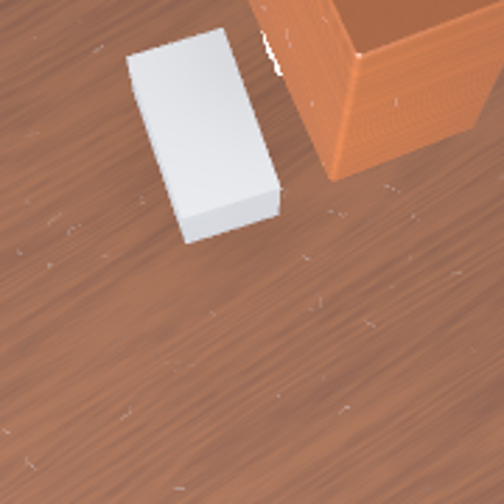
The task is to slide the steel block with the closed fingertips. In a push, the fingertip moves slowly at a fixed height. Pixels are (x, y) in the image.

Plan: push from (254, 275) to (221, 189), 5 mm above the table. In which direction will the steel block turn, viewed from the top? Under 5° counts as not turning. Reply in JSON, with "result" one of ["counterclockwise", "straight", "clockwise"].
{"result": "straight"}

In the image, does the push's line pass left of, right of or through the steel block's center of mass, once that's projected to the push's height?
Through it
